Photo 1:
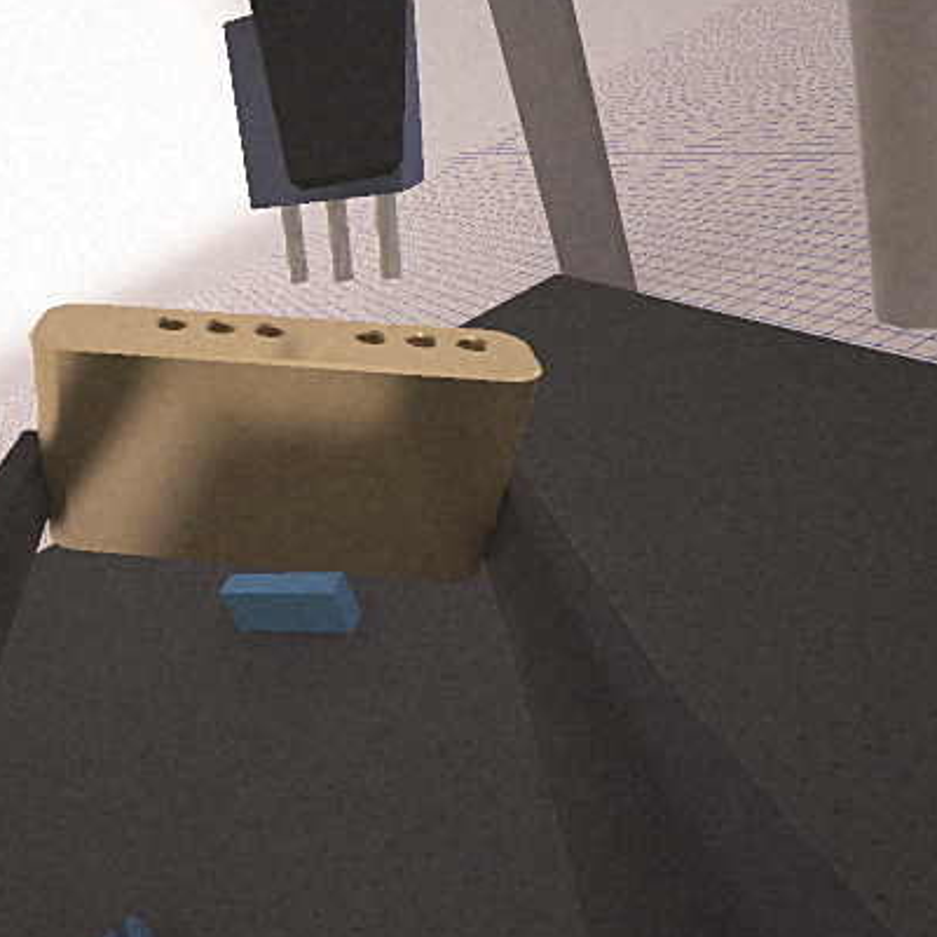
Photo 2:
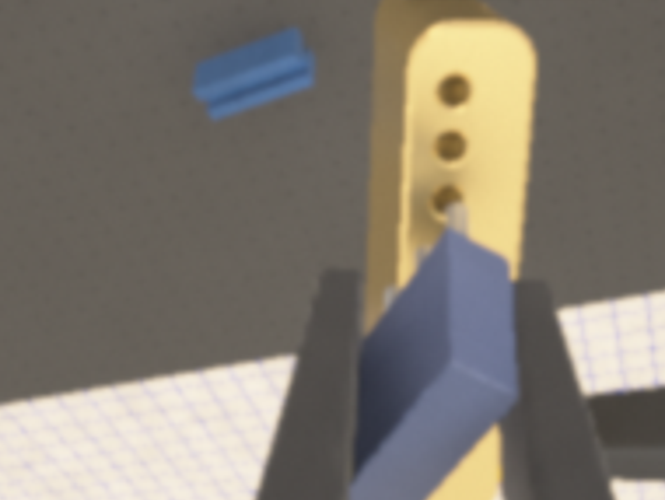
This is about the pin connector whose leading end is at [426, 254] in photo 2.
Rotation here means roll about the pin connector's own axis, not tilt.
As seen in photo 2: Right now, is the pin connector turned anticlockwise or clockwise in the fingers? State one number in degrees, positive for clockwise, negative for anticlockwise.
28

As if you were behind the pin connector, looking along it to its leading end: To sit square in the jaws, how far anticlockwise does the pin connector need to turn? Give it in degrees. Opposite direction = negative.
28
